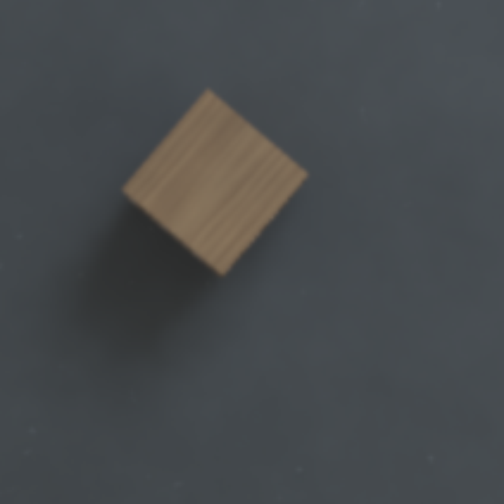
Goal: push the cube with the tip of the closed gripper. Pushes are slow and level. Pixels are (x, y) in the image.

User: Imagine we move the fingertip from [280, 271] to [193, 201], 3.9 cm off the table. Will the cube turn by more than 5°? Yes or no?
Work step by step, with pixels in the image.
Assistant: In the image, it goes mostly left.
The center of mass is at [214, 186].
The push's line passes below the center of mass.
Pushing left, below the center of mass, turns it clockwise.
Answer: Yes
